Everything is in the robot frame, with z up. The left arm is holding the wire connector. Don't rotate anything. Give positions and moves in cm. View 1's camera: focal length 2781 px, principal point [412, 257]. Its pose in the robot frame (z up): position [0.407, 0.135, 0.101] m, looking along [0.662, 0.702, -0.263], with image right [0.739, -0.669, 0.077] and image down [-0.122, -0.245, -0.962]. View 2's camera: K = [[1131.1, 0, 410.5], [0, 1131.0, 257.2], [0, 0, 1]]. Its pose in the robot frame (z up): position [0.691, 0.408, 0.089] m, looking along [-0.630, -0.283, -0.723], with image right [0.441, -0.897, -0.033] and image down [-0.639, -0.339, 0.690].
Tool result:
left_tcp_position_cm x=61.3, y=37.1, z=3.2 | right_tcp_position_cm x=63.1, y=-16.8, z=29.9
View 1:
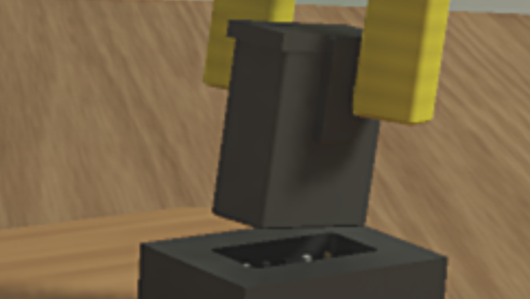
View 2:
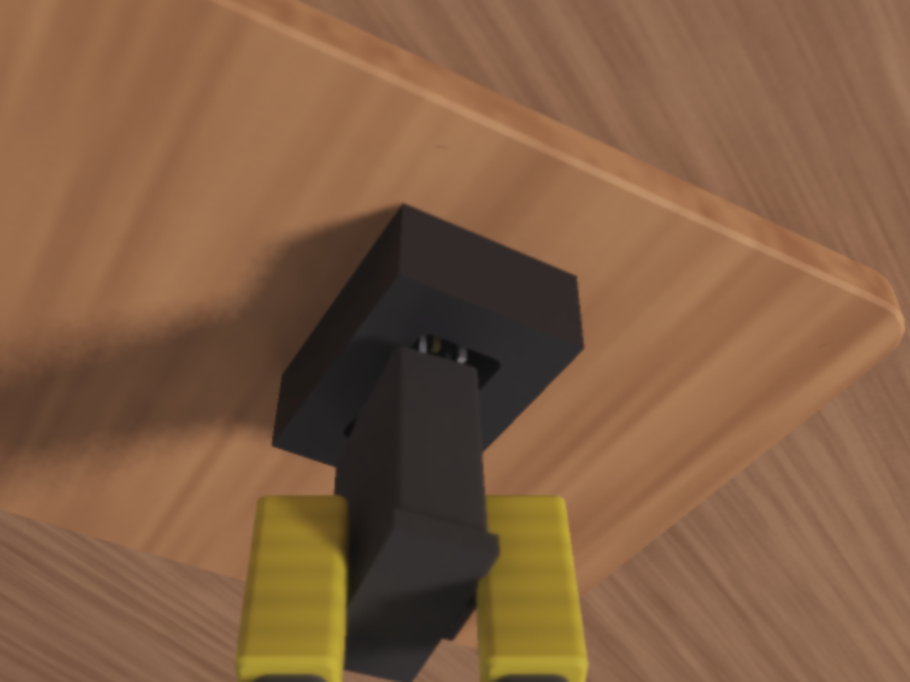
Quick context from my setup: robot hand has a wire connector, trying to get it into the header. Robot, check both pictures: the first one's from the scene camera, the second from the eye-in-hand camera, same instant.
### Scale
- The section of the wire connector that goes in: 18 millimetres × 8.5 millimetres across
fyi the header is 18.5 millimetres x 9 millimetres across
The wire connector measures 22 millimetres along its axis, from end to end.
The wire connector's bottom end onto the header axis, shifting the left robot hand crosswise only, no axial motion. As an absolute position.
x=61.3, y=36.9, z=3.2
